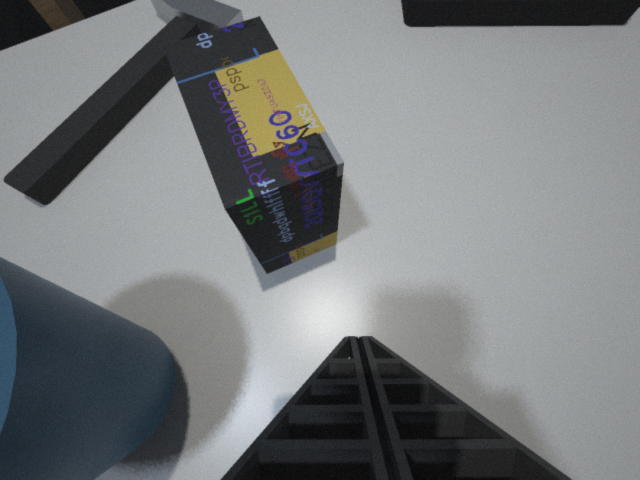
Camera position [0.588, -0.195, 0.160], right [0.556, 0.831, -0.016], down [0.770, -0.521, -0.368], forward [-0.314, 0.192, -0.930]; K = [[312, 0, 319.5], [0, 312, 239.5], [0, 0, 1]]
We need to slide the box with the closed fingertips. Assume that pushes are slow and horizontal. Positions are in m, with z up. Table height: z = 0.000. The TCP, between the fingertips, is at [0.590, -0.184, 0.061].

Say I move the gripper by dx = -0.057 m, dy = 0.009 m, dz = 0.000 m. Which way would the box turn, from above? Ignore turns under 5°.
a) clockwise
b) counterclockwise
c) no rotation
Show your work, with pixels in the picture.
The push goes from [358, 345] to [284, 195].
In the picture, it goes mostly up.
The center of mass is at [263, 161]. Projected to the push's height, it's at [253, 126].
The push's line passes through the center of mass.
Pushing up, through the center of mass, slides it with almost no turn.
Answer: c

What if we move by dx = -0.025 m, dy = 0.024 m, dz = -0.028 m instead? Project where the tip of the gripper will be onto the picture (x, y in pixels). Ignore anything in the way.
[361, 264]

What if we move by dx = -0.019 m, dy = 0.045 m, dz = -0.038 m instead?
[404, 256]

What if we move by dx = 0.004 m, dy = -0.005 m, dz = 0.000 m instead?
[351, 367]

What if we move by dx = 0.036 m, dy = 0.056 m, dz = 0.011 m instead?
[610, 340]

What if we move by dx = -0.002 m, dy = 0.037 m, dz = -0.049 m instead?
[408, 301]

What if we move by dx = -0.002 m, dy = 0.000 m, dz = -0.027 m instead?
[347, 343]

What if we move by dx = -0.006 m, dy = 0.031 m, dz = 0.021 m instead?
[448, 253]
